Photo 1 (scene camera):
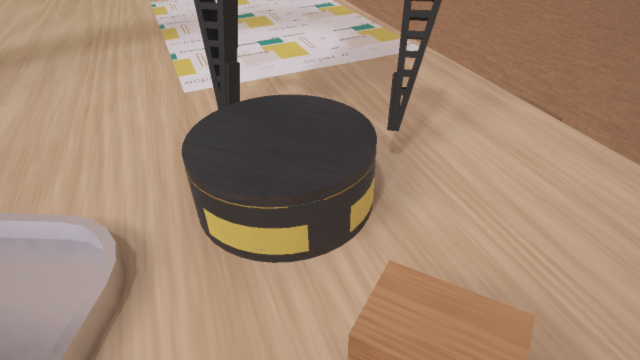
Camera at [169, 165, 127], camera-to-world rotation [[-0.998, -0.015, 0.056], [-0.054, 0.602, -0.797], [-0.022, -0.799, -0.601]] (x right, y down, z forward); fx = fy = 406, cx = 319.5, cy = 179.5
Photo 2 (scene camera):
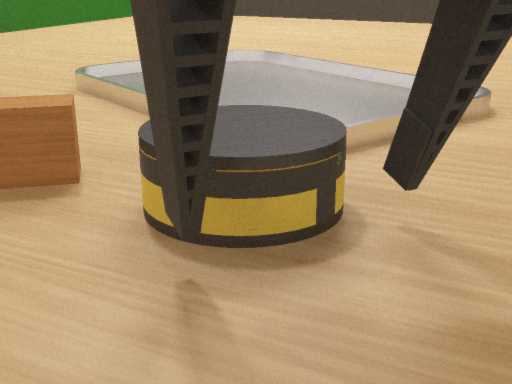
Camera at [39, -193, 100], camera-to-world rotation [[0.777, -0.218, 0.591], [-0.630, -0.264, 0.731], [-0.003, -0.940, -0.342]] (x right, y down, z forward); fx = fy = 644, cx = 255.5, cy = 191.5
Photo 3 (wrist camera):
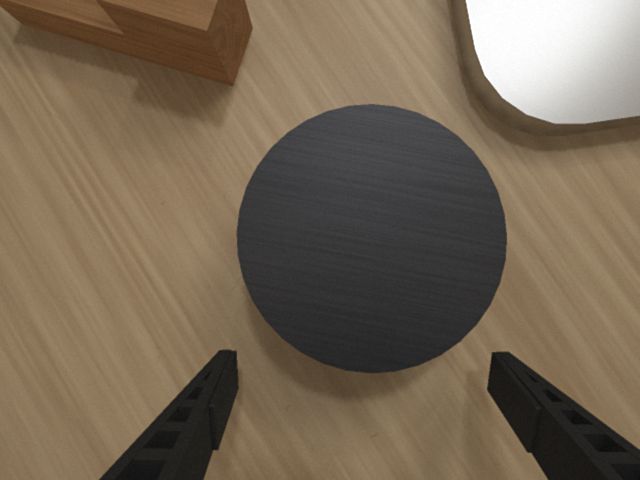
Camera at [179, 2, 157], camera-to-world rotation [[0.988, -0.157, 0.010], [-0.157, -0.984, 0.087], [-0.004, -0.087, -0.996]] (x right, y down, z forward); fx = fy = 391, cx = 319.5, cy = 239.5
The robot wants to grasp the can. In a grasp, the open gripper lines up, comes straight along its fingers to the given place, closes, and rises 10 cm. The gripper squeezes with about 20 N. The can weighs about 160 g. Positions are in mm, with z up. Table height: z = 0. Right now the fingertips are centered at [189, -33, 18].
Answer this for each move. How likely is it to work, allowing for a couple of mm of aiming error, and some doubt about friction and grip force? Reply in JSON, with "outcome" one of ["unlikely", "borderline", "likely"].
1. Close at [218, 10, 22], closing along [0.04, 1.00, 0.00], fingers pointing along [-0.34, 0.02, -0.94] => {"outcome": "likely"}
